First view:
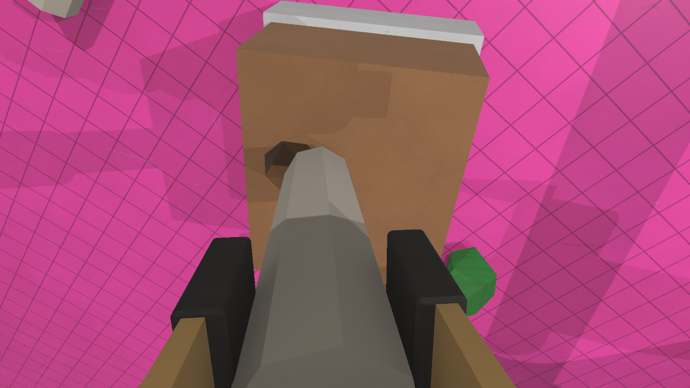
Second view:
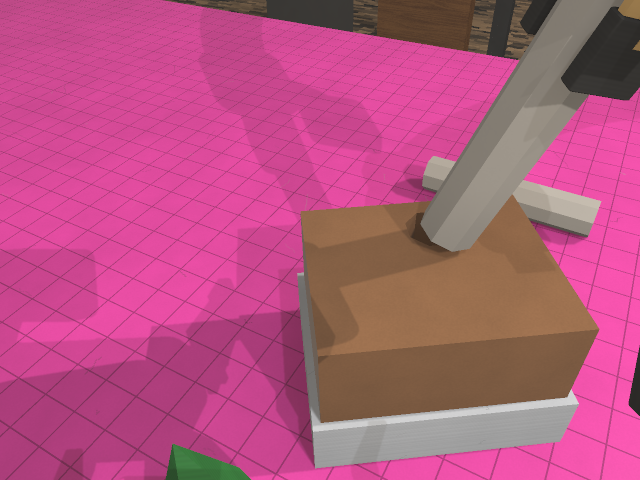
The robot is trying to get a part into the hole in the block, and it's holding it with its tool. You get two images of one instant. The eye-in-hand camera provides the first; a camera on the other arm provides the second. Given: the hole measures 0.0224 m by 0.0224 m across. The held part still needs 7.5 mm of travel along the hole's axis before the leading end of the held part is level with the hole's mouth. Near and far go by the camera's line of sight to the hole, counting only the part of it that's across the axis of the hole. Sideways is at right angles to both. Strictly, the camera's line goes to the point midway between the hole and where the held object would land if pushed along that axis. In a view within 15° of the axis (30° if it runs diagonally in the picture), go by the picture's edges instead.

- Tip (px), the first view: [317, 178]
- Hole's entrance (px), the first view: [294, 169]
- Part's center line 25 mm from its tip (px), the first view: [318, 201]
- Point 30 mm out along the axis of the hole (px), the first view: [272, 216]
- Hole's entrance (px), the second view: [433, 228]
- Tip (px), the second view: [447, 229]
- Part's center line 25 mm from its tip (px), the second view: [477, 185]
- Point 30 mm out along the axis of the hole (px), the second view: [442, 168]
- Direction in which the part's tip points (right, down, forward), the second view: [-0.28, 0.63, 0.73]
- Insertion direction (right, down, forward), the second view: [0.02, 0.76, 0.65]
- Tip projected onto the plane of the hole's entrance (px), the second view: [444, 243]
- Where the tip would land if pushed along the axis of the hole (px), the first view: [321, 168]
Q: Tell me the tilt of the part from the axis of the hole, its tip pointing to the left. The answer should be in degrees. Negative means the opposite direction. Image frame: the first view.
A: +5
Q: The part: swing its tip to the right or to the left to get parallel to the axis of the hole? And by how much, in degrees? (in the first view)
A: 5° right
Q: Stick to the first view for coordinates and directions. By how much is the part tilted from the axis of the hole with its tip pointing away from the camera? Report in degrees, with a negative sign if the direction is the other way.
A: +19
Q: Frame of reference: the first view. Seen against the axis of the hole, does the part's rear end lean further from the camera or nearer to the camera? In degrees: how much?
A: 19° nearer
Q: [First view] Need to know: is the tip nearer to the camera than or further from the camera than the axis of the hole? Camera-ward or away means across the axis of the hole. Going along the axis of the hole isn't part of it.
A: Nearer
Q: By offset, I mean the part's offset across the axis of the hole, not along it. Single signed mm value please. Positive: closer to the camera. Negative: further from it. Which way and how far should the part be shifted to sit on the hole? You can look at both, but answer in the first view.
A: -5.1
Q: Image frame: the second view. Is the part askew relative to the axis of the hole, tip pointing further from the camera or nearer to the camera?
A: Further
